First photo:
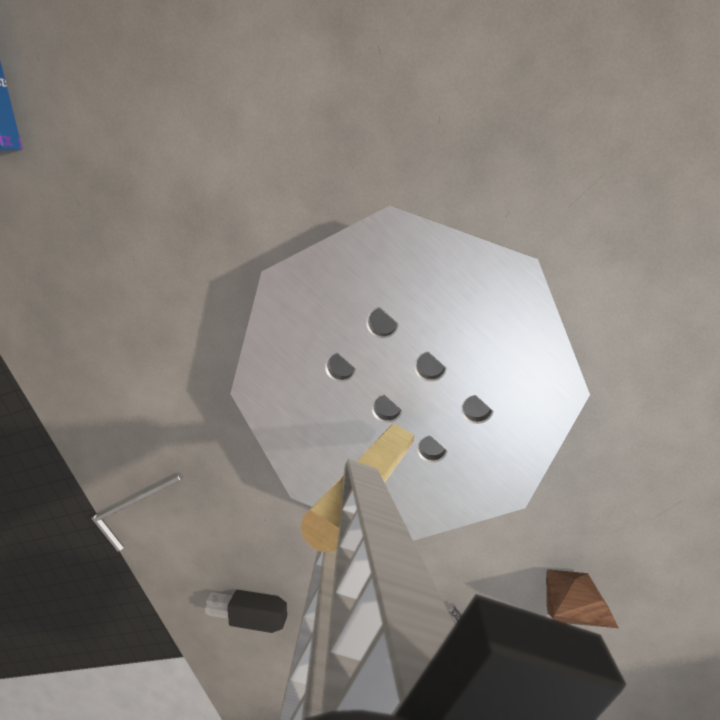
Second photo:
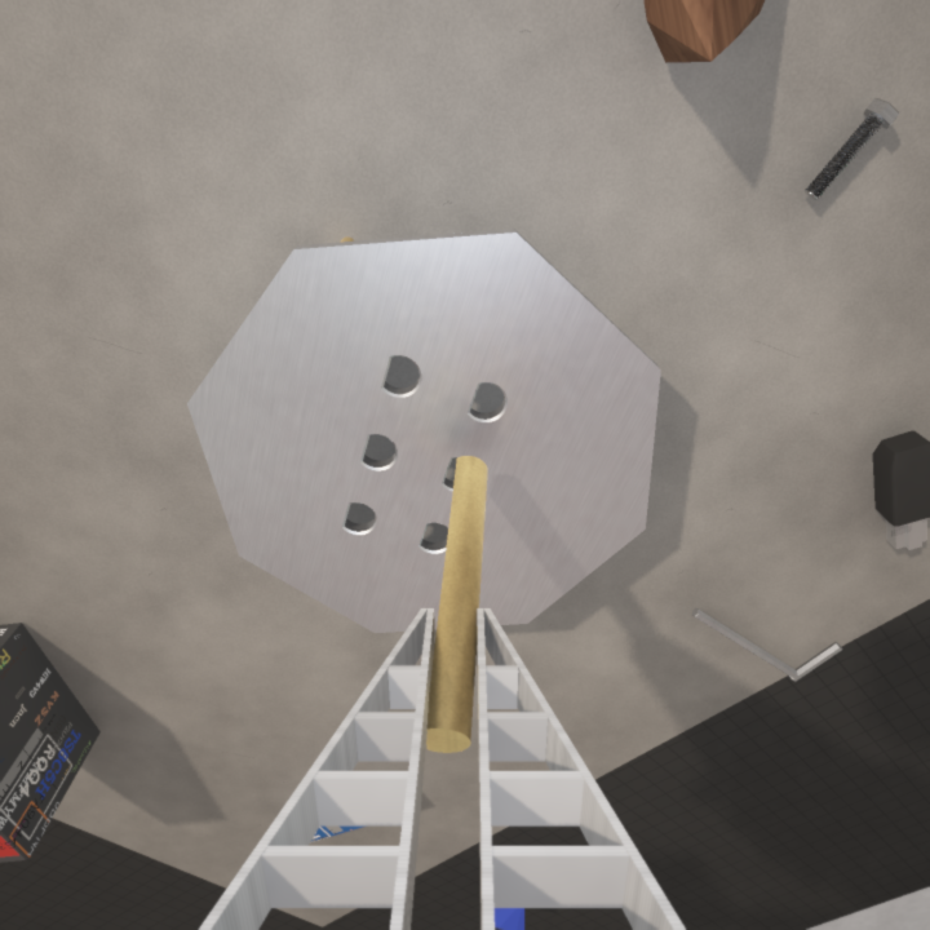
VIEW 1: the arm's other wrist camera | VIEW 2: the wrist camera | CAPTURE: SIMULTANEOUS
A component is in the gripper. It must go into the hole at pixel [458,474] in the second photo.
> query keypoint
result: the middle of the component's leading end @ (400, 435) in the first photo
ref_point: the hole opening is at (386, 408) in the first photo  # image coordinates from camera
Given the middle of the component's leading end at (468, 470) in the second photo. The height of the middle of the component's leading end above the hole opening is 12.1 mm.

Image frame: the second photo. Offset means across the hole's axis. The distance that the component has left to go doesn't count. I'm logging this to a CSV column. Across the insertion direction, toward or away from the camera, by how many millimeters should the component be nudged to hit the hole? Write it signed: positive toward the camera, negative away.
-9.1

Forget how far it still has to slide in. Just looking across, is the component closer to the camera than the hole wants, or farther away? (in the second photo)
closer

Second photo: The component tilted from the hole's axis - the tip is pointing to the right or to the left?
Right

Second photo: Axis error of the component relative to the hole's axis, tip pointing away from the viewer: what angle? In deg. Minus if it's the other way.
-12

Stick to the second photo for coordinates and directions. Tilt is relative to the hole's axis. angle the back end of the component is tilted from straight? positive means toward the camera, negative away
-12°

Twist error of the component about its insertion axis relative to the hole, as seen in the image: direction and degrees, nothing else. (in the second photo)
counterclockwise 19°
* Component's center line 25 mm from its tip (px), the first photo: (383, 455)
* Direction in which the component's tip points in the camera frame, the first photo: [0.32, -0.15, 0.94]
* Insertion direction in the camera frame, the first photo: [0.16, -0.32, 0.93]
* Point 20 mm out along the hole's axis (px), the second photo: (458, 509)
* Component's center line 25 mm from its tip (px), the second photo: (462, 532)
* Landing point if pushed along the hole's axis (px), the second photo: (467, 450)
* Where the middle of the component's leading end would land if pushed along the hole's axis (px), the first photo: (402, 423)
